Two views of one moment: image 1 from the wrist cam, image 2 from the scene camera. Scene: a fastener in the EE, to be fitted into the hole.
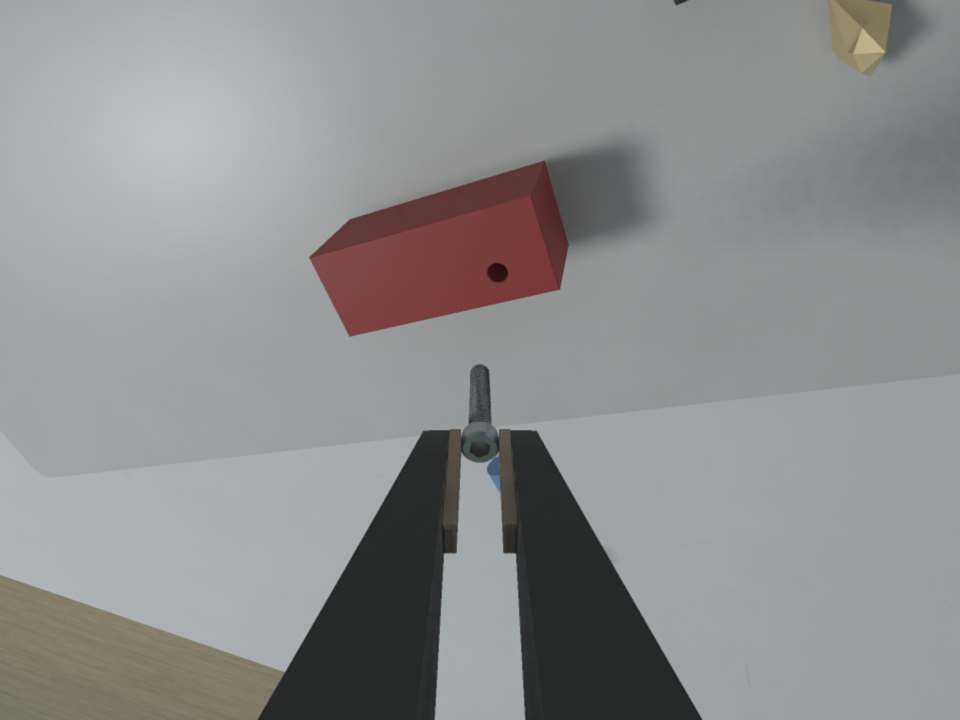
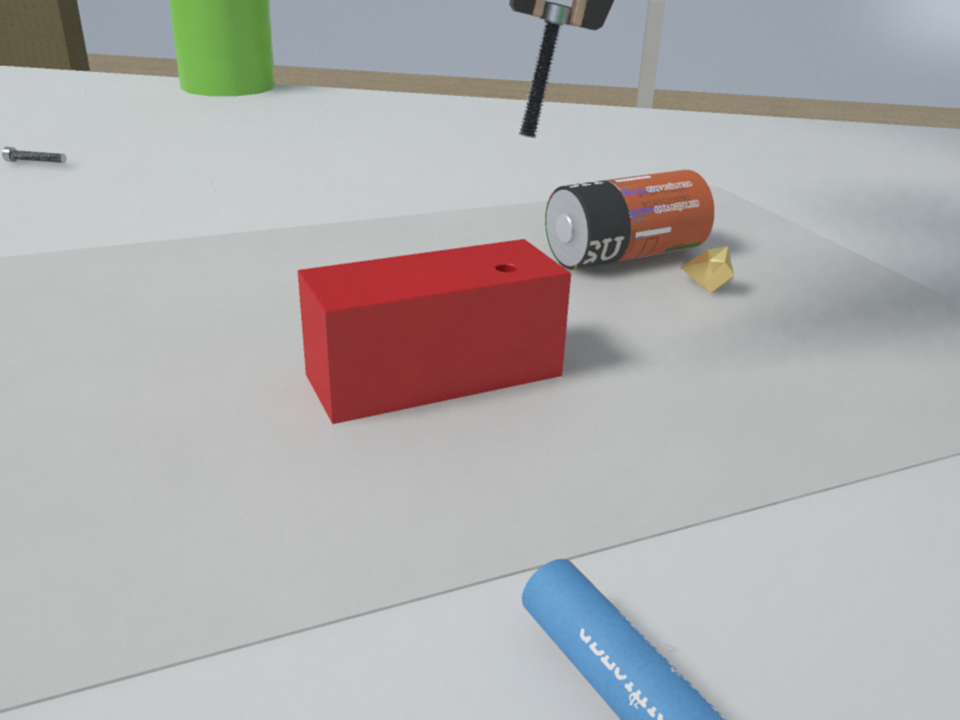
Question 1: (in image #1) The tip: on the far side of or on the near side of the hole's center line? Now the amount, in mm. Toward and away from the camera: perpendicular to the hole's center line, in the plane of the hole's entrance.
7 mm to the far side

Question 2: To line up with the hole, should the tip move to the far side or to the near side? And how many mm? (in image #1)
7 mm to the near side

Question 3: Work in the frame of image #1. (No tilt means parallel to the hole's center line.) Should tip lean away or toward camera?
toward

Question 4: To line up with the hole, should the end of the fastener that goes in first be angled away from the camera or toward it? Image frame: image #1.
toward

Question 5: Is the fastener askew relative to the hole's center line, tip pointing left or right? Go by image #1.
left

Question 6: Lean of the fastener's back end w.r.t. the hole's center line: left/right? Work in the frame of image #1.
right
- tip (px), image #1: [479, 372]
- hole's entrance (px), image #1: [497, 273]
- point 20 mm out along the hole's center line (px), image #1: [484, 304]
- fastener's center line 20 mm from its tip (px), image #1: [479, 415]
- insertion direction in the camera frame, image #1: [0.20, -0.54, 0.82]
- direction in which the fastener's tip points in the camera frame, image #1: [0.00, -0.45, 0.89]
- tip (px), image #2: [527, 136]
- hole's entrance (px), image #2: [506, 267]
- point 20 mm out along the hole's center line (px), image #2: [509, 201]
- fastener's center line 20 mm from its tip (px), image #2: [545, 56]
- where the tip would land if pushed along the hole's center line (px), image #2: [518, 278]
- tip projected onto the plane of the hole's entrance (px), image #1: [506, 298]

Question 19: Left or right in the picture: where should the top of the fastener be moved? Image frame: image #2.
Left

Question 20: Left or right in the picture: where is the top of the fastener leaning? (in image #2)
Right

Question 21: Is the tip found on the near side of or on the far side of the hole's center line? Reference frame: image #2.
near side
